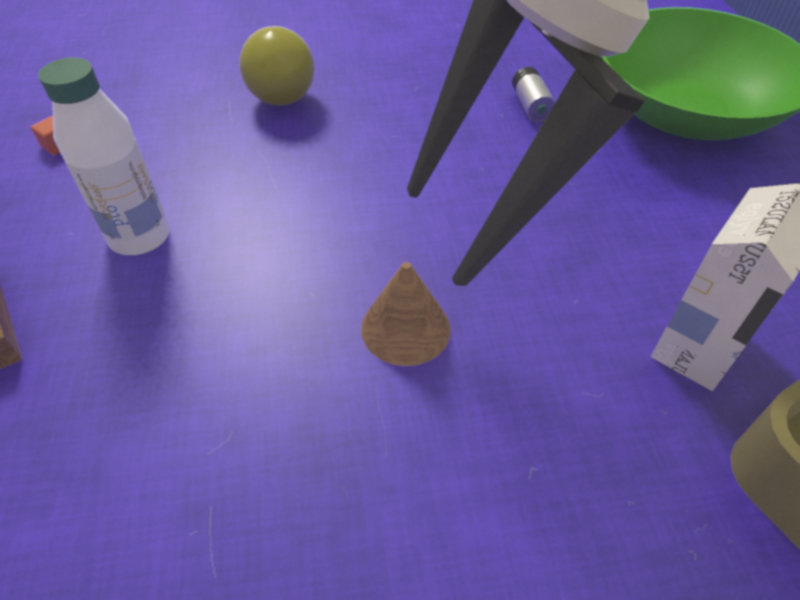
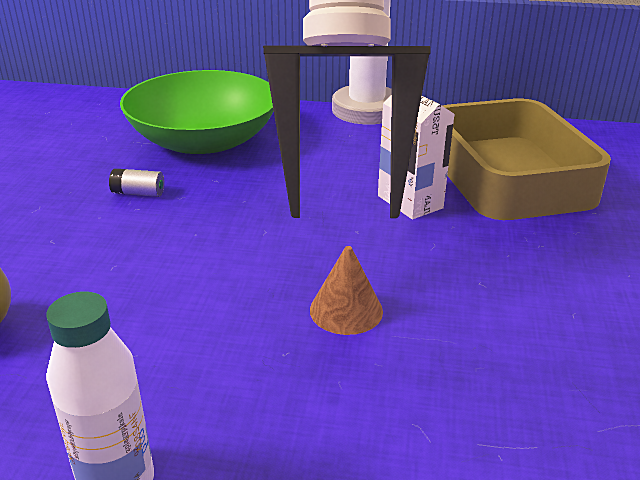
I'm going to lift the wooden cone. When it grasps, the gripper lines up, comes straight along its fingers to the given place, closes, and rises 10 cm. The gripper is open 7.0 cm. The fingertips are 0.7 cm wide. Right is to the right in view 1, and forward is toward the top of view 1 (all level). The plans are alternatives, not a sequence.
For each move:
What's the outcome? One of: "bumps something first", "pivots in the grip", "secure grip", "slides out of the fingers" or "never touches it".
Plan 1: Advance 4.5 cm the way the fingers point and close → secure grip
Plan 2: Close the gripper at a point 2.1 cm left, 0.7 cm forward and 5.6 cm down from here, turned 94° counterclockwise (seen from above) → slides out of the fingers
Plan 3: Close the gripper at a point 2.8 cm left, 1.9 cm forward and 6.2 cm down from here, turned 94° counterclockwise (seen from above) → never touches it
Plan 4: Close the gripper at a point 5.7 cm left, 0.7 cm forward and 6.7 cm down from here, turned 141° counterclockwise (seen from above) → never touches it
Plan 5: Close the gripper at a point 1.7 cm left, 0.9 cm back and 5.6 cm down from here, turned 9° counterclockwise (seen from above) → secure grip
